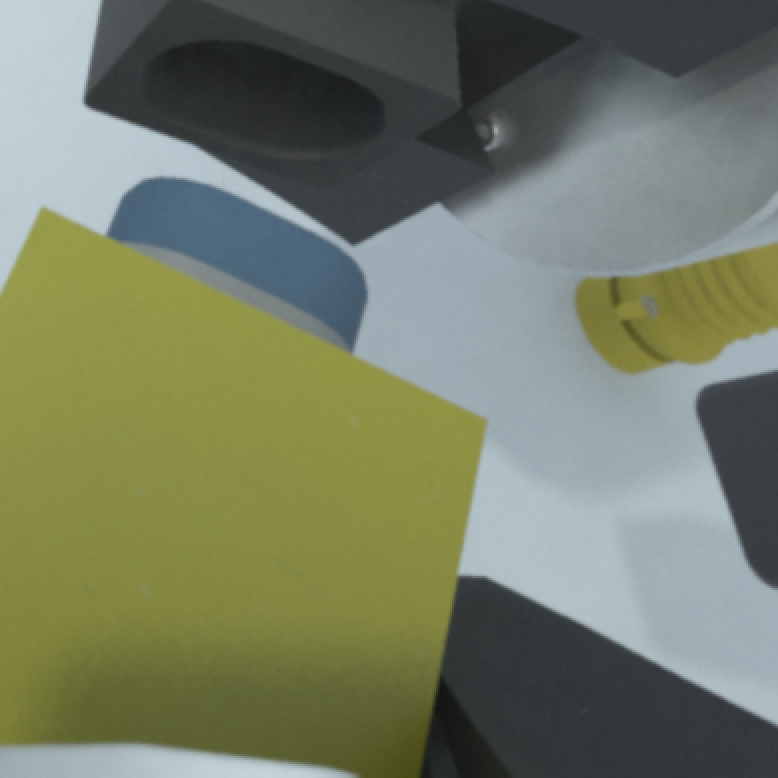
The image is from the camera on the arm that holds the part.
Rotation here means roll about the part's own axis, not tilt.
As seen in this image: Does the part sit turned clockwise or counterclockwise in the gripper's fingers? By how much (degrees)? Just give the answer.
Clockwise, 11.5°
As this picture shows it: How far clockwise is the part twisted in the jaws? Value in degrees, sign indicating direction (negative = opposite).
11.5
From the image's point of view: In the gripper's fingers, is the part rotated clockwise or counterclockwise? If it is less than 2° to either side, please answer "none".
Clockwise
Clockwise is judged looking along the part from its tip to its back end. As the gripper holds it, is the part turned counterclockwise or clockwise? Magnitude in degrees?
Counterclockwise, 11.5°
